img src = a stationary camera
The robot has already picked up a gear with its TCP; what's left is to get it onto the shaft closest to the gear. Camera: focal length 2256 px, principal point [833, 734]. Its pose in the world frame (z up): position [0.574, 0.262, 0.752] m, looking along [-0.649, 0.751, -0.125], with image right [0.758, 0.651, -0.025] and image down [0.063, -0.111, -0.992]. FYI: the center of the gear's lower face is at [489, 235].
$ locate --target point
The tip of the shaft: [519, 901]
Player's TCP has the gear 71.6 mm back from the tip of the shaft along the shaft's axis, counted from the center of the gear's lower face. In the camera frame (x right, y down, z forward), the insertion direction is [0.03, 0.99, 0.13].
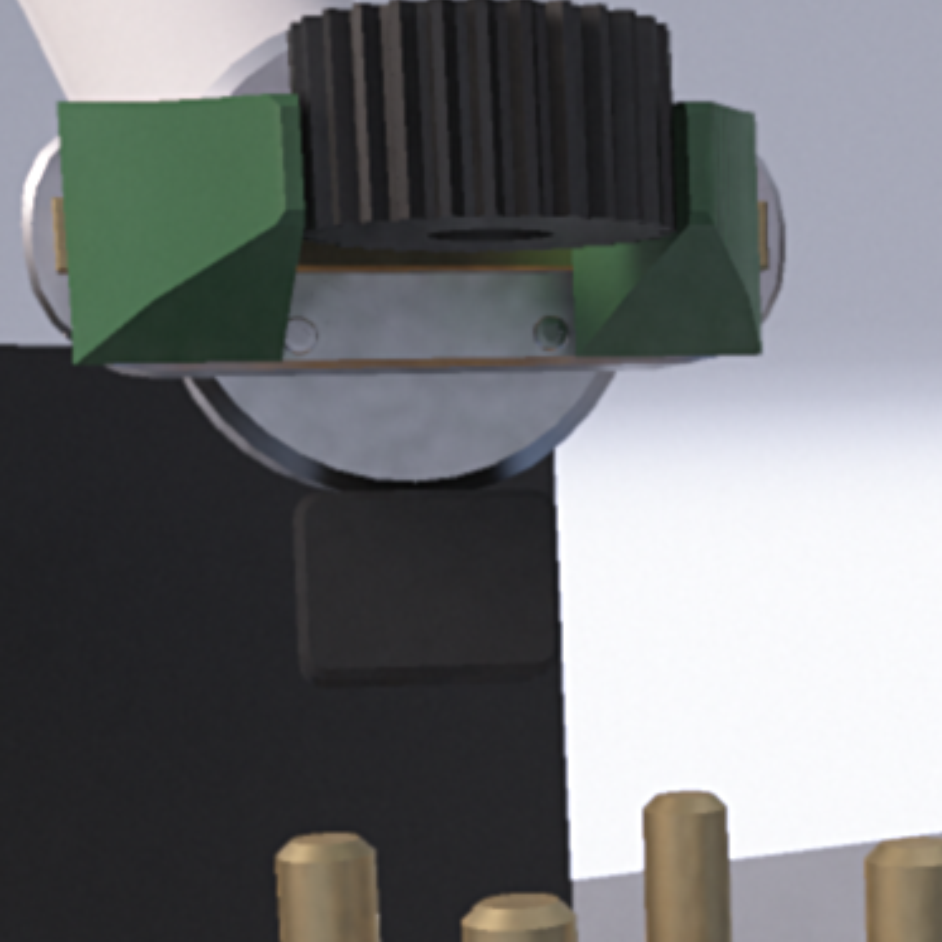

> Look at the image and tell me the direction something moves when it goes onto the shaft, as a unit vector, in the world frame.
[0.00, 0.00, -1.00]

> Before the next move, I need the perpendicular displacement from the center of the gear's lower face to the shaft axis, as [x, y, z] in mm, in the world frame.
[0.1, 0.0, 0.0]

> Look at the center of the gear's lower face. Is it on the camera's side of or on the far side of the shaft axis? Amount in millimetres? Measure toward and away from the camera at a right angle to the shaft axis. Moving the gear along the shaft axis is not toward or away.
0 mm

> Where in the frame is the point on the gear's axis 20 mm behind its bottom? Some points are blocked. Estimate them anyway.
[481, 40]

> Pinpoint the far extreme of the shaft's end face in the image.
[518, 893]

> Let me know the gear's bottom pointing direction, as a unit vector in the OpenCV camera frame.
[0.03, 0.99, 0.13]

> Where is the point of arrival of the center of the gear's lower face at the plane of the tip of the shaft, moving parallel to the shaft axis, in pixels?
[518, 901]

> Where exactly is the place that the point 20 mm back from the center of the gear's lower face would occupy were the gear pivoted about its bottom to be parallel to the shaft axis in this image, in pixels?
[481, 40]

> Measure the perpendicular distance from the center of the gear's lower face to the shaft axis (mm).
0 mm
